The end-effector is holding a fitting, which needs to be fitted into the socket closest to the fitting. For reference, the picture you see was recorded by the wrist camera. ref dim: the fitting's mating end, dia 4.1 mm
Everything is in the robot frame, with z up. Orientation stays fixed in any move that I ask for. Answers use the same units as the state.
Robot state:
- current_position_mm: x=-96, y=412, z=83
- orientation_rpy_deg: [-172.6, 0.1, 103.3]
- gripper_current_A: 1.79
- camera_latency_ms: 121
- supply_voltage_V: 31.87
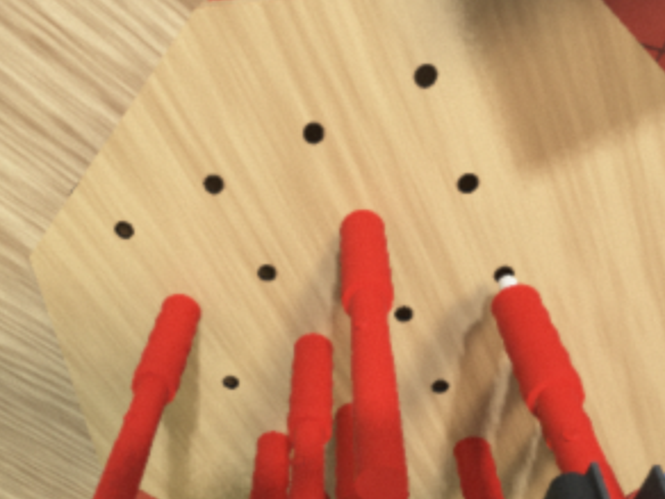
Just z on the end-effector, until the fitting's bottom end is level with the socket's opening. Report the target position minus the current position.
x=0, y=0, z=-8

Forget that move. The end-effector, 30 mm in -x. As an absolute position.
x=-126, y=412, z=83
